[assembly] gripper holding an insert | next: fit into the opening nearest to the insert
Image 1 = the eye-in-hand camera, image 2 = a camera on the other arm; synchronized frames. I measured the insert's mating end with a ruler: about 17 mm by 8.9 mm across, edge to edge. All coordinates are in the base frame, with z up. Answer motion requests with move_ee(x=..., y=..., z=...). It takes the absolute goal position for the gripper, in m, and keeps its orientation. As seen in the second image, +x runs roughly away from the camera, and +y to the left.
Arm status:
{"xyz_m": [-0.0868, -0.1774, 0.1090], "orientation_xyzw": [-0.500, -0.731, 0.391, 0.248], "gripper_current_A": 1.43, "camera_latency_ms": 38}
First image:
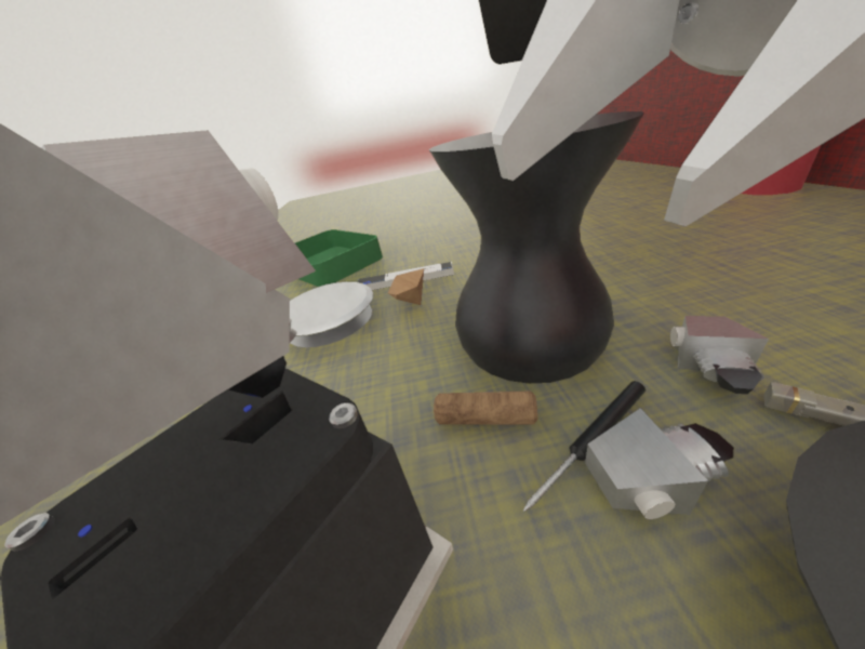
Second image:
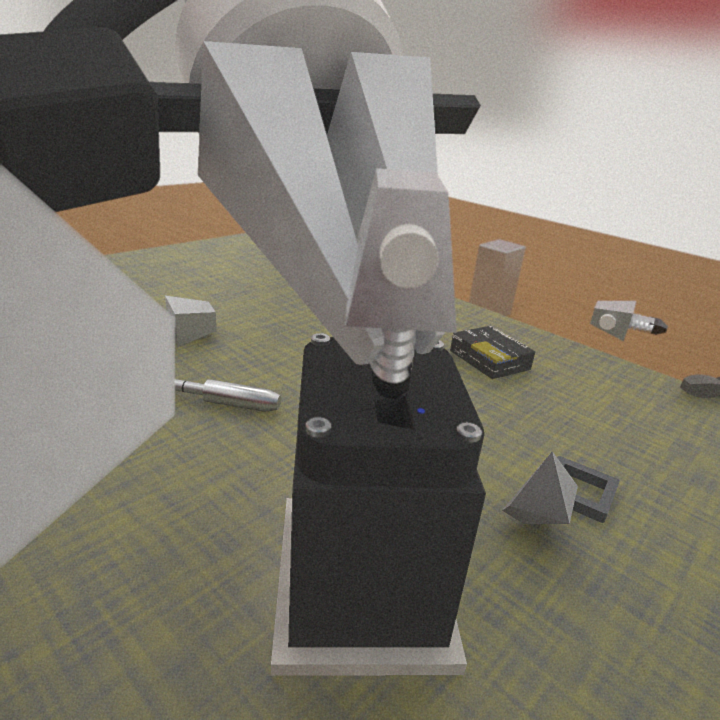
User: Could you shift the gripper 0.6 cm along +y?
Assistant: move_ee(x=-0.0868, y=-0.1714, z=0.1090)
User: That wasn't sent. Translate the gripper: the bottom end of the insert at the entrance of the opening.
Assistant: move_ee(x=-0.0828, y=-0.1803, z=0.1006)
